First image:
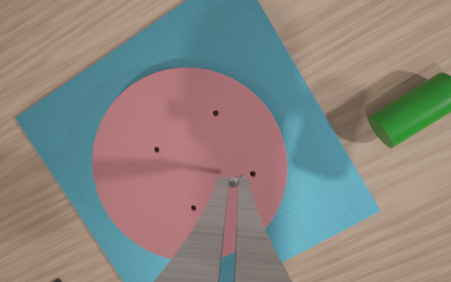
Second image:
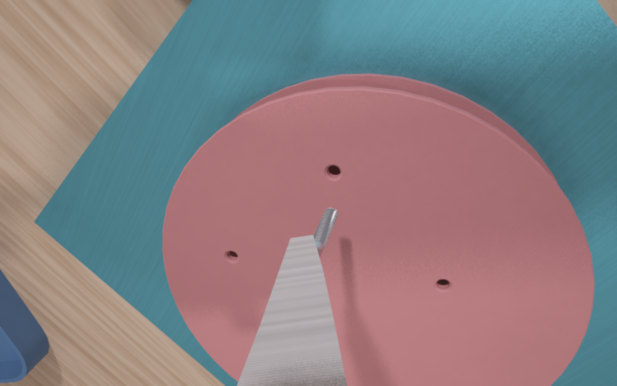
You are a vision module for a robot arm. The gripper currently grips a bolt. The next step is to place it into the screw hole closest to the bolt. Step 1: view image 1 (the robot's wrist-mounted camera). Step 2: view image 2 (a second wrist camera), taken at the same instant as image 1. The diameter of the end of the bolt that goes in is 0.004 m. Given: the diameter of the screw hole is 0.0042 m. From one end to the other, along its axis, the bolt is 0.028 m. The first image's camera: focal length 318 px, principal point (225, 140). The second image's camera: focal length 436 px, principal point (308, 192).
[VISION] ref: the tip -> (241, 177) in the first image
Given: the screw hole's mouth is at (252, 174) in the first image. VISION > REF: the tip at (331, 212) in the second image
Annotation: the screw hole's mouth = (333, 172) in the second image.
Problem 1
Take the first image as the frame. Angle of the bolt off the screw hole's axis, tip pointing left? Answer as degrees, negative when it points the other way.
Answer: -8
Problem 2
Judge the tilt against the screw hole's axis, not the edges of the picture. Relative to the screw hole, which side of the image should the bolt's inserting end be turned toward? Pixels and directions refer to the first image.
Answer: Left
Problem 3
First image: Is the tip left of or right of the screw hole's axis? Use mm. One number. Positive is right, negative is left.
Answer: -8
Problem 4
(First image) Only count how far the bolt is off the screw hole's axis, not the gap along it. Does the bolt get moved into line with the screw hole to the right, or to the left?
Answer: right
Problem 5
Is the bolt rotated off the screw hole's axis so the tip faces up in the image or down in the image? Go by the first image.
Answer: down
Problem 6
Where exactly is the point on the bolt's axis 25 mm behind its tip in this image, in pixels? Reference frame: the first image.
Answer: (233, 182)
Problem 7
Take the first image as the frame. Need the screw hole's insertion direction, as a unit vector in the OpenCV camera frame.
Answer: [0.08, -0.13, 0.99]
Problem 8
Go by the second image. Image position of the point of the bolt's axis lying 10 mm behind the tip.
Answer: (321, 235)
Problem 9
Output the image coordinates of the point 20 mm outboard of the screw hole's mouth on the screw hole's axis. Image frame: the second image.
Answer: (319, 203)
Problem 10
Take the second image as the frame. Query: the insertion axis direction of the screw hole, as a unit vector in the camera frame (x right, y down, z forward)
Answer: [0.23, -0.44, 0.86]
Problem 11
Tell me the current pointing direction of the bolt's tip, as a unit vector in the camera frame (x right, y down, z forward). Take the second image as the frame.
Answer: [0.31, -0.58, 0.76]
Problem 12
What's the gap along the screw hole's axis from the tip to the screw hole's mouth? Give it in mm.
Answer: 11 mm
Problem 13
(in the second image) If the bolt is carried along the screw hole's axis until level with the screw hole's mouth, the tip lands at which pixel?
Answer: (338, 195)
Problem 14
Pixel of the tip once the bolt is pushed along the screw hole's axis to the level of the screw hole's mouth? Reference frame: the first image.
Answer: (241, 173)
